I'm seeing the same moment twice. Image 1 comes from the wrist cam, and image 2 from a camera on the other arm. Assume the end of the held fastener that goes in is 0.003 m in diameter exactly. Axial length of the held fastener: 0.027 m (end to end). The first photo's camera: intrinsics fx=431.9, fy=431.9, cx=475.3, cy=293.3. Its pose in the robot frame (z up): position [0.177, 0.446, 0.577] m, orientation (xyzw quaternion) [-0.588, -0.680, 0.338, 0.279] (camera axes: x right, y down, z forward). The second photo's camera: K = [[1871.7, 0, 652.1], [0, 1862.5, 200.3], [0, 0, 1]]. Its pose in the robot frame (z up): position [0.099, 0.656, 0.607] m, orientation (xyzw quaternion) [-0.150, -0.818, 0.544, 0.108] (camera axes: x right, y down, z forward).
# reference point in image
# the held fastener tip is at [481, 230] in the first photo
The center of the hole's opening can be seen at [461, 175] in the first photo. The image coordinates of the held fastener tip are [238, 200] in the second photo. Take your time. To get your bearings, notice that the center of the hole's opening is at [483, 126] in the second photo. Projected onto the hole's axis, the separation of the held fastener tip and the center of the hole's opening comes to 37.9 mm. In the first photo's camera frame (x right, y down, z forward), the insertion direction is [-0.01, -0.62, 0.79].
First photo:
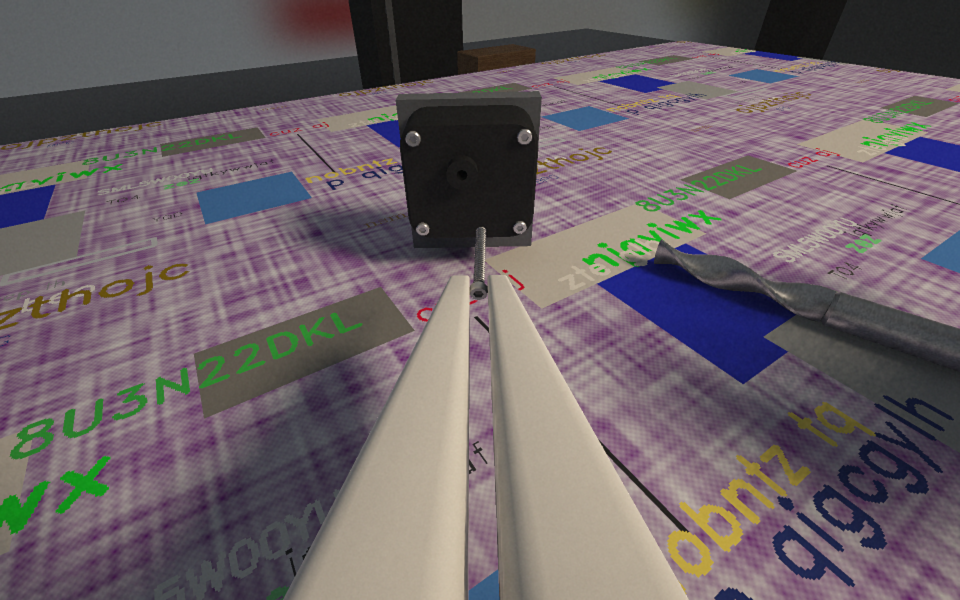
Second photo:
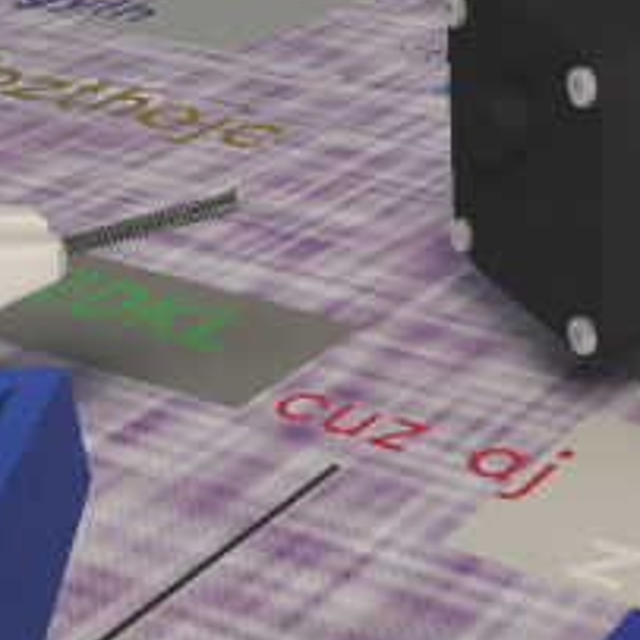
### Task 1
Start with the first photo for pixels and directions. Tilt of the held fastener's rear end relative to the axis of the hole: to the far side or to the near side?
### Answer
Far side
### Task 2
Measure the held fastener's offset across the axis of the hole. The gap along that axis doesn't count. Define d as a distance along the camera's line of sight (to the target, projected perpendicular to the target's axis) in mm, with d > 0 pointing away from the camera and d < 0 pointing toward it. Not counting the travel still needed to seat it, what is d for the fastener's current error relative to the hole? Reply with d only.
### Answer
1.2
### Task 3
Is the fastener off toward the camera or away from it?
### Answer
away
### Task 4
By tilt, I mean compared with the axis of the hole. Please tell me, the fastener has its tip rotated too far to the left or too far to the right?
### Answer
Too far to the right.
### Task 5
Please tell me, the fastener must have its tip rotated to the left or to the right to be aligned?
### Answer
To the left.
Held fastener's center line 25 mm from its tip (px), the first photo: [478, 288]
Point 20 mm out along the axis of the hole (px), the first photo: [460, 199]
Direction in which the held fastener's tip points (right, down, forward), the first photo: [0.03, -0.69, 0.72]
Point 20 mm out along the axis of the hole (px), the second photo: [349, 150]
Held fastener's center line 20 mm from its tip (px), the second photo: [82, 242]
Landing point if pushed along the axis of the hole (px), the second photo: [503, 150]
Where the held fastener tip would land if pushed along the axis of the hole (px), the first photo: [479, 178]
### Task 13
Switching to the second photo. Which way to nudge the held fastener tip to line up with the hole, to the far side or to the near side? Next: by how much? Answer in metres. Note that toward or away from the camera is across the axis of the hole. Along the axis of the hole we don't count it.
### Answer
Far side, 0.0053 m
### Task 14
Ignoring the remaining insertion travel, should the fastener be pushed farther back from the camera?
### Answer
Yes.
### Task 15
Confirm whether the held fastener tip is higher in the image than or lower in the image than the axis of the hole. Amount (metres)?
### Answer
Lower, 0.0038 m
